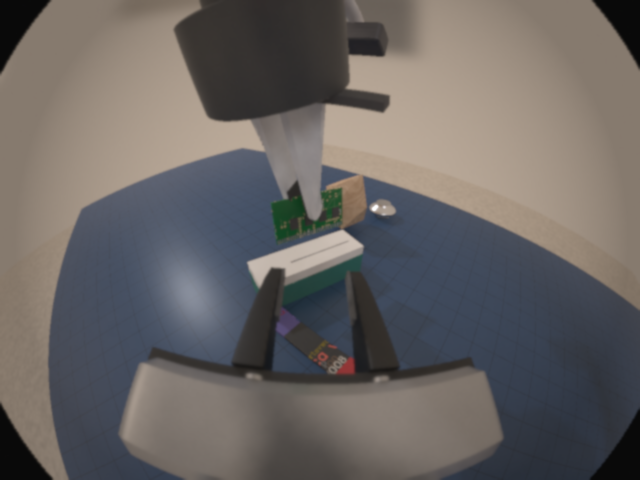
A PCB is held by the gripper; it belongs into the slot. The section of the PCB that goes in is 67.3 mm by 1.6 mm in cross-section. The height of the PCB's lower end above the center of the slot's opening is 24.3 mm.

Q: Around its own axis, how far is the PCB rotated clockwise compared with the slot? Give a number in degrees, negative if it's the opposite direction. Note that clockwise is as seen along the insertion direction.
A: 0
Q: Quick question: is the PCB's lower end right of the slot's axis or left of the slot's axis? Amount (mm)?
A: 9.7 mm left
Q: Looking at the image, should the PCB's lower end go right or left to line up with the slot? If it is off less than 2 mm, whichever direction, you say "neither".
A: Right
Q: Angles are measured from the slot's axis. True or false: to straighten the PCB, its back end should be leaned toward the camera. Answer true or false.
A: true
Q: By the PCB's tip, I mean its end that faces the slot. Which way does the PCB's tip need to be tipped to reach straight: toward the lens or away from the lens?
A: Away from the lens, by 7°.
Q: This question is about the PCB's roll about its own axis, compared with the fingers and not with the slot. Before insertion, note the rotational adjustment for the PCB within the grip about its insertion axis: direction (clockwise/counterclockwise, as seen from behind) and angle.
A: Counterclockwise, 30°
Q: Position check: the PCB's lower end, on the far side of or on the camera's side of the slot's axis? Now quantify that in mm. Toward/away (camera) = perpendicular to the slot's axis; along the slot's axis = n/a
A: 6.9 mm to the camera's side
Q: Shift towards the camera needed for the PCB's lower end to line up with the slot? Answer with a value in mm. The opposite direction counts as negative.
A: -6.9
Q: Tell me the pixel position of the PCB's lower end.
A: (311, 234)
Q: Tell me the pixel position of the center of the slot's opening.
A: (321, 250)
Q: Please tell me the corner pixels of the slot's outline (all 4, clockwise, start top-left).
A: (290, 261), (348, 240), (349, 241), (291, 262)
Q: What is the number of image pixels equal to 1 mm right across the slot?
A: 1.0
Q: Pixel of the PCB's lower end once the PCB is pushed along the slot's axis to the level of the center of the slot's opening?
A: (311, 255)
